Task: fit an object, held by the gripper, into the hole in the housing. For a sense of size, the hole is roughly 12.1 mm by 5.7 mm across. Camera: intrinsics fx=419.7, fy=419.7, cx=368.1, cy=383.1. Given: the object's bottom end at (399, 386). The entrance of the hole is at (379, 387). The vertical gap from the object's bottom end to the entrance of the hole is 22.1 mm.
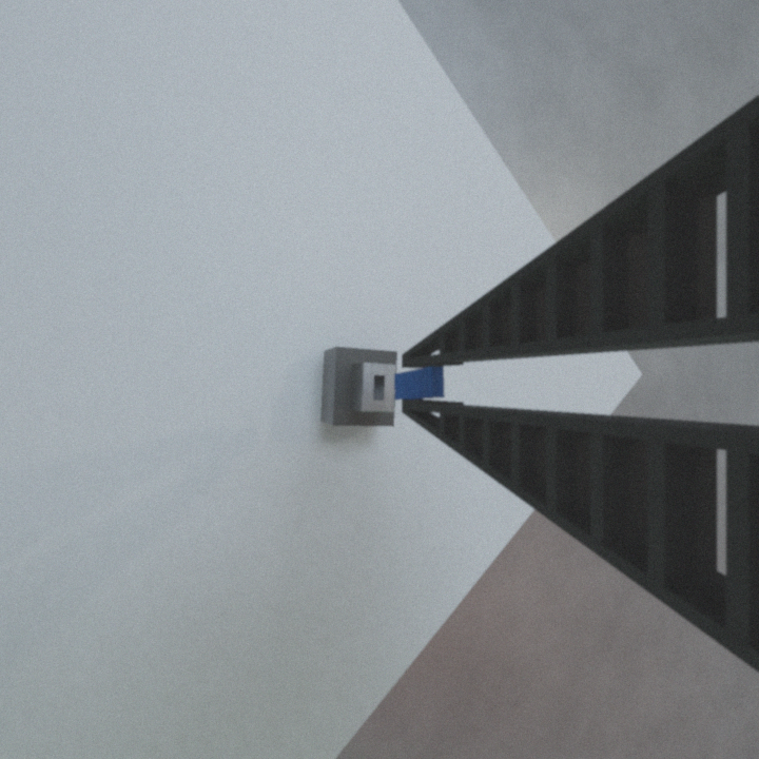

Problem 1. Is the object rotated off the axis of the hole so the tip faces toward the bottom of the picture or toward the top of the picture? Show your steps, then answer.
Tip at (399, 386)
30 mm back along its center line: (433, 382)
If it were straight, that would be at (433, 387)
The difference has a component of 4.6 px toward the top of the picture
At about 2.76 px/mm, that's 4.6 / 2.76 = 1.7 mm
Its rear end leans asin(1.7 / 30) = 3° that way, so its tip points toward the bottom of the picture
Answer: down
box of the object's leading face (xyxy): [394, 373, 404, 399]
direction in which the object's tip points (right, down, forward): [-0.34, 0.06, 0.94]
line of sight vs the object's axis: 24 degrees
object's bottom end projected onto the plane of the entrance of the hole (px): (380, 386)
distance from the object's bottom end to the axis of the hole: 1.0 mm
